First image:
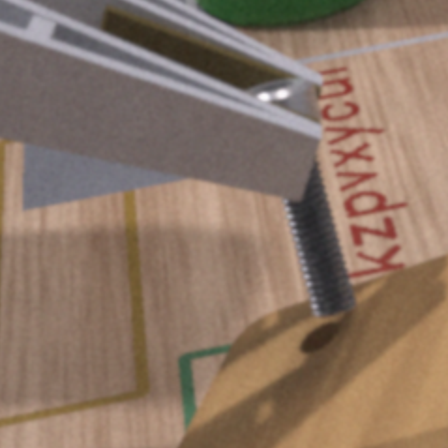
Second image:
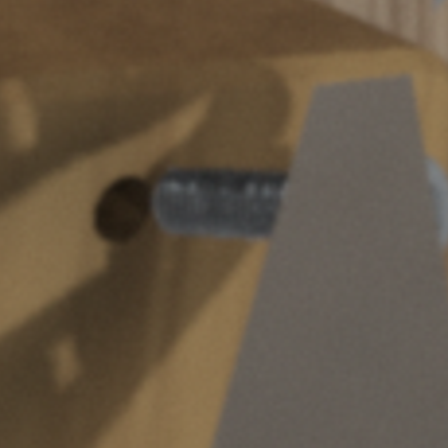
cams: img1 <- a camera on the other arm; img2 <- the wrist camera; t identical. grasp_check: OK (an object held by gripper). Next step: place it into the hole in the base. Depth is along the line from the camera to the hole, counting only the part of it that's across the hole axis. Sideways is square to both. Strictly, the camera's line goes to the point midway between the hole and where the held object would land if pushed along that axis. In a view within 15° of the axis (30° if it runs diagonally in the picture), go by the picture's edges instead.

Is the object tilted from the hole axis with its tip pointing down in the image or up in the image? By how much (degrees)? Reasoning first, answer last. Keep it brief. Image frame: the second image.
Tip at (174, 200)
10 mm back along its center line: (277, 205)
If it were straight, that would be at (254, 249)
The difference has a component of 50.2 px up in the image
At about 14.54 px/mm, that's 50.2 / 14.54 = 3.5 mm
Its tail end leans asin(3.5 / 10) = 20° that way, so its tip points down in the image
So: Down, 20°
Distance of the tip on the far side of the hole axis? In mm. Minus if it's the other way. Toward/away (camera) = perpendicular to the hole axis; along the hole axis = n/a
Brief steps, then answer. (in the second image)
The second image: tip at (174, 200), hole at (122, 209)
The first image: tip at (335, 309), hole at (319, 337)
Let g be the gap along the axis, d the offset away from the second image's camera, and s the offset downward in the second image
s ≈ -2.5 mm
In the second image it looks 2.9 mm out along the axis: 0.65 g + 0.76 d + 0.01 s = 2.9
In the first image it looks 1.4 mm out along the axis: 0.91 g - 0.39 d - 0.16 s = 1.4
Solving: g = 2.0 mm, d = 2.1 mm
So: +2.1
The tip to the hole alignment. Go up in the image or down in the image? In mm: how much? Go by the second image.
Down, 2.5 mm
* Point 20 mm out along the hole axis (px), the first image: (209, 184)
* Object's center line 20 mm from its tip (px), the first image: (282, 119)
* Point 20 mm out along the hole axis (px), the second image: (286, 314)
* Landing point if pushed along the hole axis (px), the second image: (159, 190)
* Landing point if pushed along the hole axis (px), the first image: (345, 323)
